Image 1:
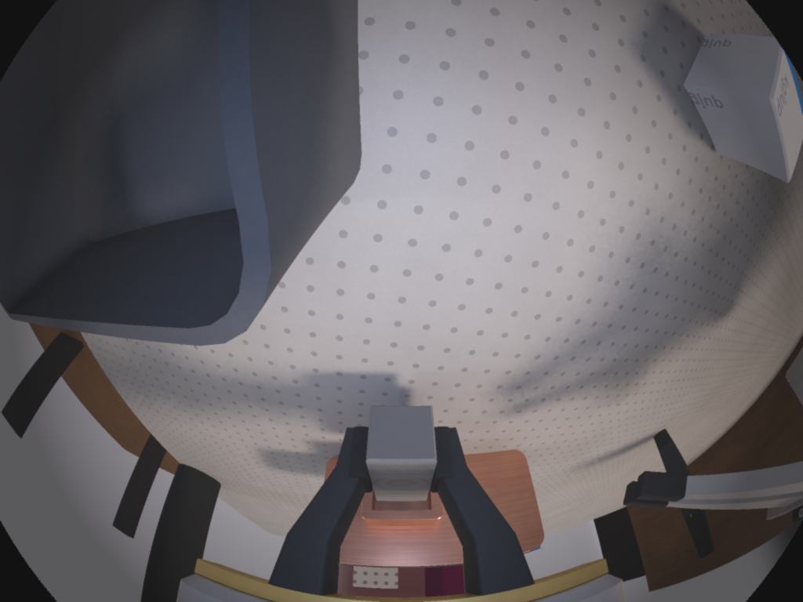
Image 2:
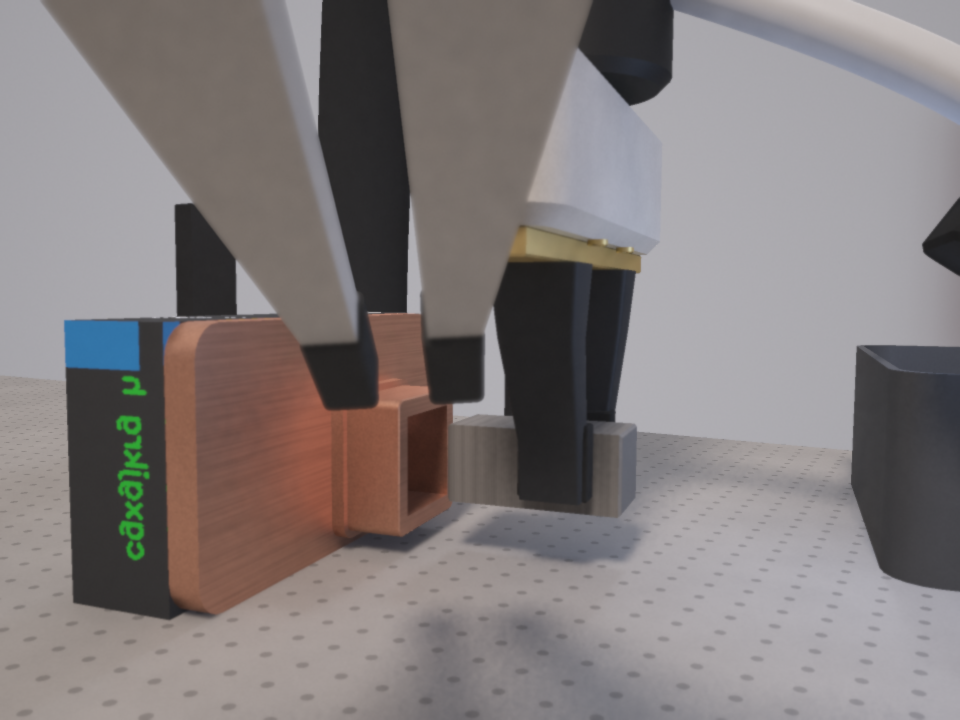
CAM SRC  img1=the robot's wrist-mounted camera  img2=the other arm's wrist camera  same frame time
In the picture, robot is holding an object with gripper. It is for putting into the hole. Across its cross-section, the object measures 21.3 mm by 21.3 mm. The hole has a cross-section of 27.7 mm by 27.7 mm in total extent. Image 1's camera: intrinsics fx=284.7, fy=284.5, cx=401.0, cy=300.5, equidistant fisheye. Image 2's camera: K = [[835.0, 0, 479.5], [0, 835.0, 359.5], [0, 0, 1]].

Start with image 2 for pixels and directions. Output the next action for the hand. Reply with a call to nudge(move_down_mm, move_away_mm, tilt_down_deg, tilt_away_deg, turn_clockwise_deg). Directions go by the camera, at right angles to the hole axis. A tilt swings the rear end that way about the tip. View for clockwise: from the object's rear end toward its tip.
nudge(1.4, 0.2, 0, 0, 0)
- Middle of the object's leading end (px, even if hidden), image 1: (401, 480)
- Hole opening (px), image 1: (401, 484)
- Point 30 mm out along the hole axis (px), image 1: (401, 461)
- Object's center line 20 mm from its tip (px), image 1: (401, 464)
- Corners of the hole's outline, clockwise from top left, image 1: (374, 459), (428, 459), (431, 509), (371, 509)
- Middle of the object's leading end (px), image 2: (461, 455)
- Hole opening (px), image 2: (428, 457)
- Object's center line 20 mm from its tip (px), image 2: (528, 461)
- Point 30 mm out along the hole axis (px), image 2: (526, 466)
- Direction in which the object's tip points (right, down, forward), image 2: [-0.93, -0.03, 0.36]
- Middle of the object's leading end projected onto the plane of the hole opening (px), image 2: (428, 453)
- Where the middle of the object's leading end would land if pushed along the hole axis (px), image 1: (401, 487)
